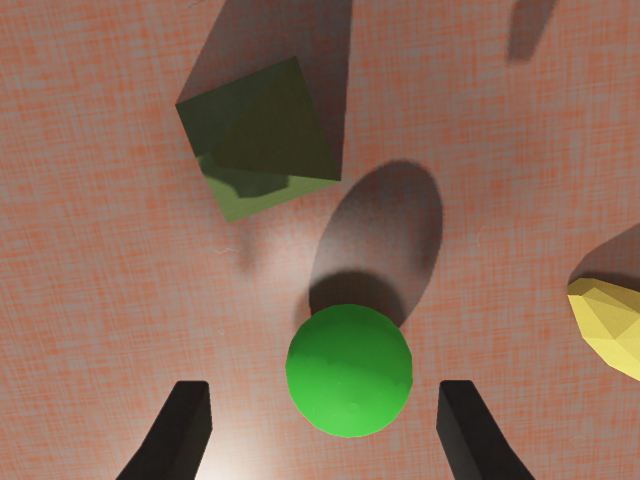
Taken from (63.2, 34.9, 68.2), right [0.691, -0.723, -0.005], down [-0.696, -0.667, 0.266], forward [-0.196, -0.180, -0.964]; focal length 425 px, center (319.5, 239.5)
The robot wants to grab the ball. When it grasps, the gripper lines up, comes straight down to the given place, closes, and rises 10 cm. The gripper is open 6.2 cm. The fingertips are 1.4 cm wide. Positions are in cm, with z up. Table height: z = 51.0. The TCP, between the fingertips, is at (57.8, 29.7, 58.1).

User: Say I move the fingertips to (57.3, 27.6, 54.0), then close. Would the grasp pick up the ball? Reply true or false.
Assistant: true

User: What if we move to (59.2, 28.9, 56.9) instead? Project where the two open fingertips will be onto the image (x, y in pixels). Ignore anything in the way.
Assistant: (270, 367) and (478, 366)
